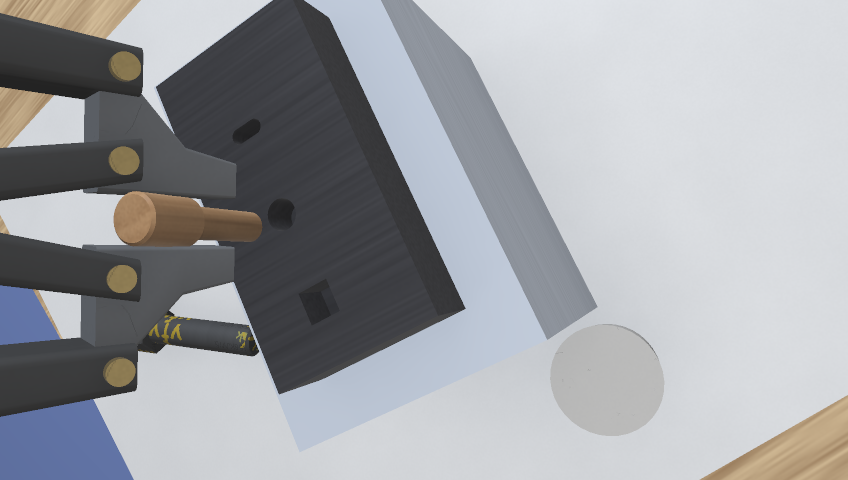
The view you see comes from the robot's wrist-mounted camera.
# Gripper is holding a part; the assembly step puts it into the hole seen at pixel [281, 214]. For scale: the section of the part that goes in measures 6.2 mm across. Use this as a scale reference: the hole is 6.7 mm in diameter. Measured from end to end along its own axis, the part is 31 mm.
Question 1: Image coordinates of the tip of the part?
(249, 227)

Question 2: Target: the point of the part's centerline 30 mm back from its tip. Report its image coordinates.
(138, 219)

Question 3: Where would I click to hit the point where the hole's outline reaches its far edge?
(267, 213)

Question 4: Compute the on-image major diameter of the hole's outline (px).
33 px

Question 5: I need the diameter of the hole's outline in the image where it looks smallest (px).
28 px

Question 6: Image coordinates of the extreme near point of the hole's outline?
(295, 215)

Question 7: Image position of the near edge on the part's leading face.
(262, 228)

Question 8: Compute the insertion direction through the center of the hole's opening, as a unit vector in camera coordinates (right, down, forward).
[0.36, 0.03, 0.93]

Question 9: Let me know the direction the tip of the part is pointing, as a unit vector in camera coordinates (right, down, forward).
[0.36, 0.03, 0.93]

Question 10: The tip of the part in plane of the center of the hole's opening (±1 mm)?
Yes

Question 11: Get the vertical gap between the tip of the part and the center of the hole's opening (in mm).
0.1 mm

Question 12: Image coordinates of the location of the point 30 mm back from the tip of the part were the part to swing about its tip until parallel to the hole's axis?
(138, 219)

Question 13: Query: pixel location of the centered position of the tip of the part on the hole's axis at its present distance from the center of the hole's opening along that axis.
(281, 214)

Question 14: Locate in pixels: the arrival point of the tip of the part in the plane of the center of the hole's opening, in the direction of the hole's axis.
(250, 227)

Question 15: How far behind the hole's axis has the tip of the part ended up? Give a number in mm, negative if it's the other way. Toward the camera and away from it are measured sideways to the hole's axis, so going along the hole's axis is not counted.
+7.4

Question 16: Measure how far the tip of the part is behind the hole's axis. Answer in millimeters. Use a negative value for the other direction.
+7.4

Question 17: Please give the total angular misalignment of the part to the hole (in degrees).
0°

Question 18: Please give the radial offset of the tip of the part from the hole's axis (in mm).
8.0 mm
